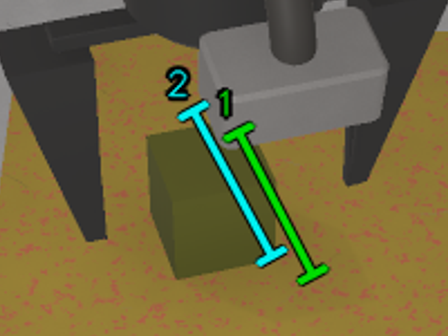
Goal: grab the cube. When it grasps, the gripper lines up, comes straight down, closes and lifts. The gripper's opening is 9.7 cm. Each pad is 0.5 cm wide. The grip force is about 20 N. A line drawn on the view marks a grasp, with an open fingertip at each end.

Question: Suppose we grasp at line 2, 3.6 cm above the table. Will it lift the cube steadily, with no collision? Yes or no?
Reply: Yes
